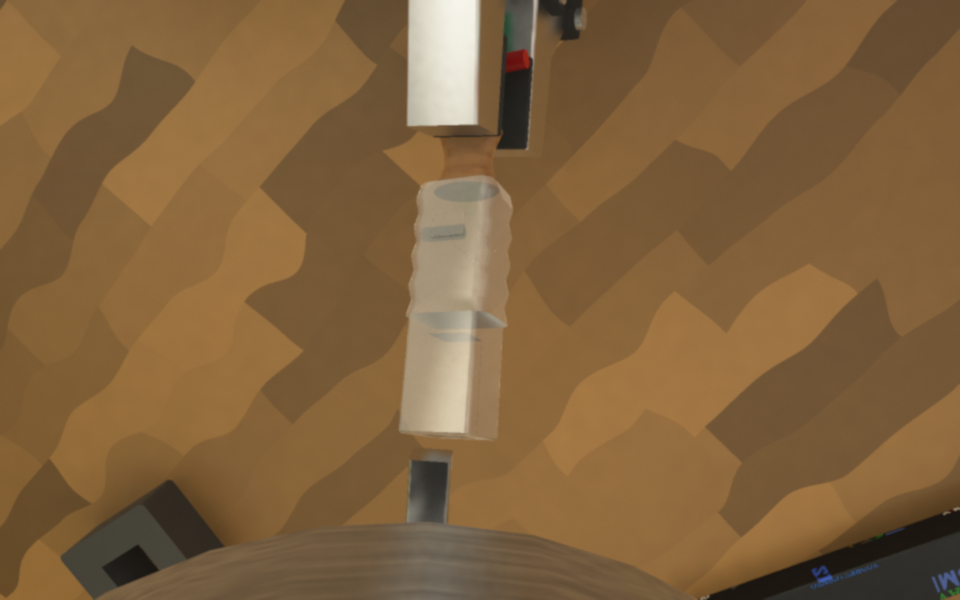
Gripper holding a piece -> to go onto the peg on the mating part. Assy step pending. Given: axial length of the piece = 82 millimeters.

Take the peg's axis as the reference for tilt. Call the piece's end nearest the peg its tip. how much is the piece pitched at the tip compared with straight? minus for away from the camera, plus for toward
+19°

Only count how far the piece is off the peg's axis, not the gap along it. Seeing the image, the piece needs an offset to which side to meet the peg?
The left

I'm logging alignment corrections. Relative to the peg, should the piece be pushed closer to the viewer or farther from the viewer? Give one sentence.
It should be pushed farther from the viewer.

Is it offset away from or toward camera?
Toward
